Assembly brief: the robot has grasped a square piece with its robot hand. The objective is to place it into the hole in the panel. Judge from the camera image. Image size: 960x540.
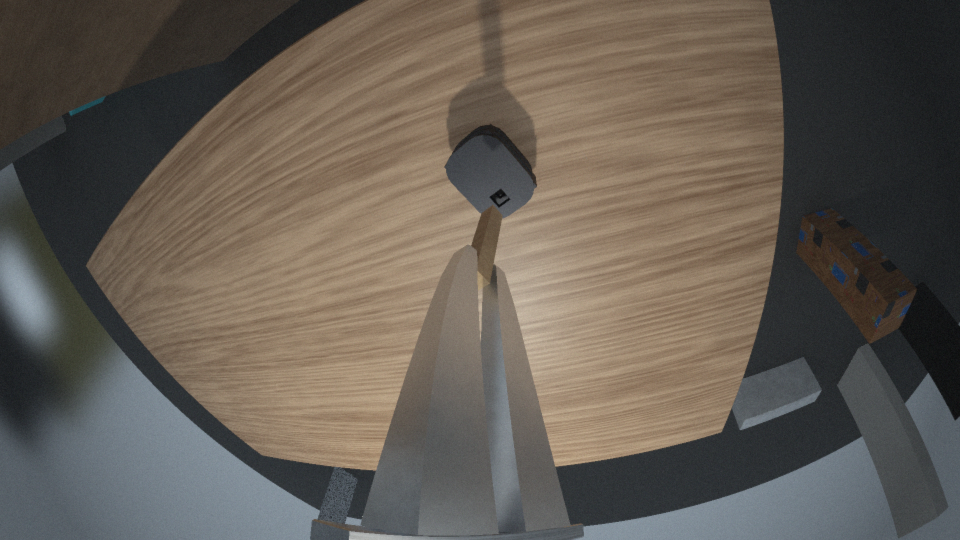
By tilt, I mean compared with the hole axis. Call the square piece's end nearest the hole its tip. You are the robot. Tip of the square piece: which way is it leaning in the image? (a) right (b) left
a

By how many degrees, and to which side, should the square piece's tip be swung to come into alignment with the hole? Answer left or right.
2 degrees, left

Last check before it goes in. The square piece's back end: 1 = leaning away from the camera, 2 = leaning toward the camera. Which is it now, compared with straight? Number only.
2

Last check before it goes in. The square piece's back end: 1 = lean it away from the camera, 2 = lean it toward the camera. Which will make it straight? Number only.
1

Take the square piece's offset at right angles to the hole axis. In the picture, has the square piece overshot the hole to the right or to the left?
It has overshot to the left.

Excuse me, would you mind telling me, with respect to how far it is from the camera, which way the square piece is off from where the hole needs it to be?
Too near the camera

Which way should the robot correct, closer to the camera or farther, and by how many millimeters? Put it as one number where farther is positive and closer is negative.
+3.5 mm

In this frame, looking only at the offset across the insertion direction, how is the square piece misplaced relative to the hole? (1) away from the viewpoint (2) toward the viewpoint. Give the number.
2
